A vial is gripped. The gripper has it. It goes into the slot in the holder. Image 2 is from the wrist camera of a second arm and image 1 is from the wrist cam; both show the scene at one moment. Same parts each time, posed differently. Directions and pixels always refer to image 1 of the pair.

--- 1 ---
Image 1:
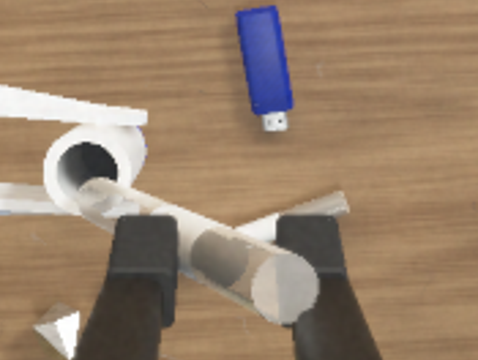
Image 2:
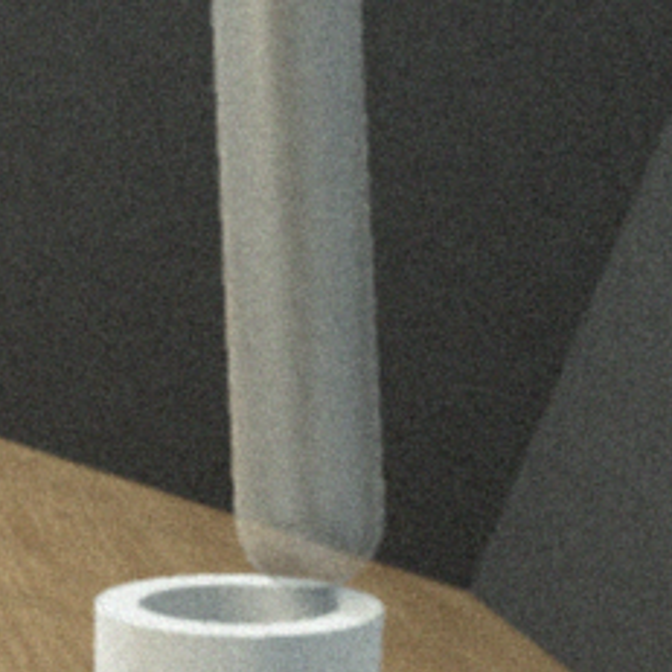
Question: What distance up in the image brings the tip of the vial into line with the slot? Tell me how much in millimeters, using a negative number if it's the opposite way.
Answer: 4.5

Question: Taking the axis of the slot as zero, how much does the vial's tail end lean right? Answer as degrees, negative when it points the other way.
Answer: 20.0
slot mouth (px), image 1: (87, 173)

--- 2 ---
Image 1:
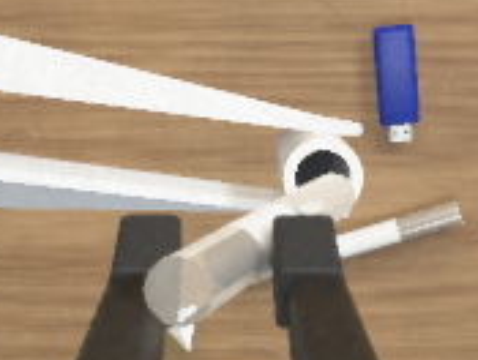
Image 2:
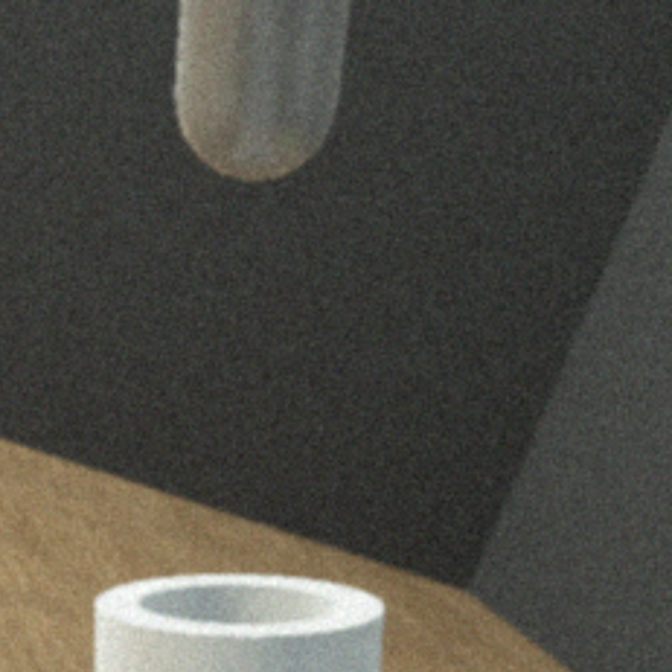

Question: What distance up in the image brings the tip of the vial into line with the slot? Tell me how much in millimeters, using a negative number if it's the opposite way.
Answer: 0.1

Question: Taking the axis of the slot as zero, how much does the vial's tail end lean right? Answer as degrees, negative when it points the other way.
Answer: -16.6
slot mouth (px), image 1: (323, 177)

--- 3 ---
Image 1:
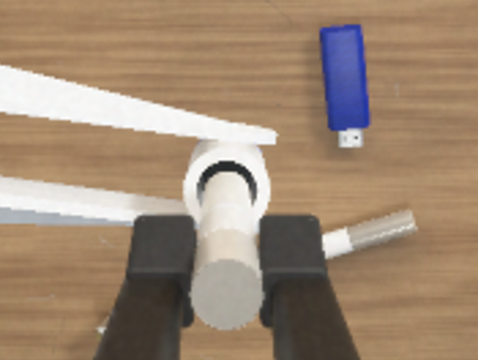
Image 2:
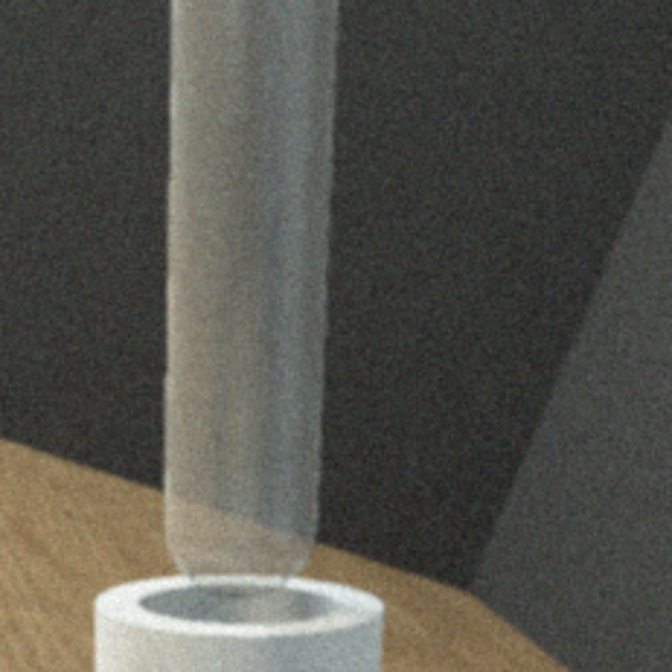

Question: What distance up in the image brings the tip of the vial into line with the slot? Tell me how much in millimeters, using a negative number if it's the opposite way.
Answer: 0.0

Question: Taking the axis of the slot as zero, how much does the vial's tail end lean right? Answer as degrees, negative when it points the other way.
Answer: 0.0
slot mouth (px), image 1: (226, 190)

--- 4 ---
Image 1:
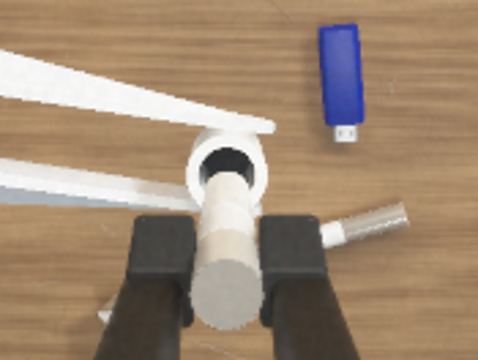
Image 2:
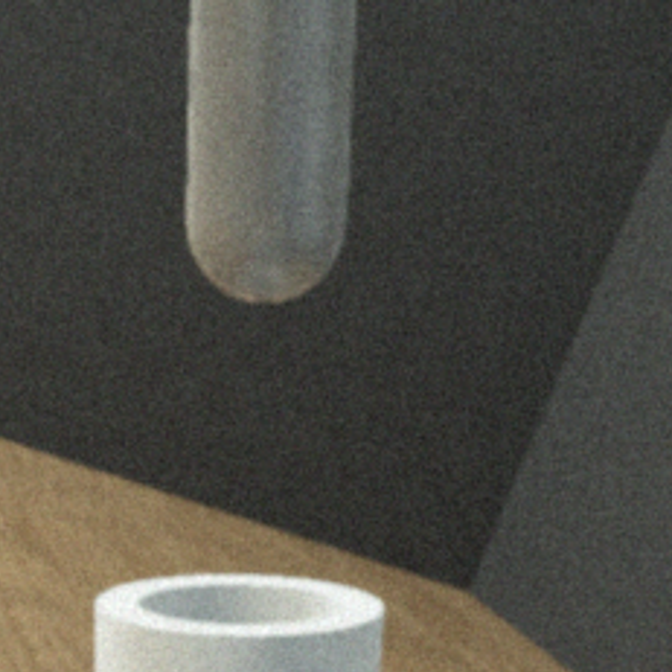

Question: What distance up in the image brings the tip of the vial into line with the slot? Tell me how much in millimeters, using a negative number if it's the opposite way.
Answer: 0.9

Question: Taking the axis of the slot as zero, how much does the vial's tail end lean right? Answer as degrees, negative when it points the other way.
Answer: 0.0
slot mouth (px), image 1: (227, 175)
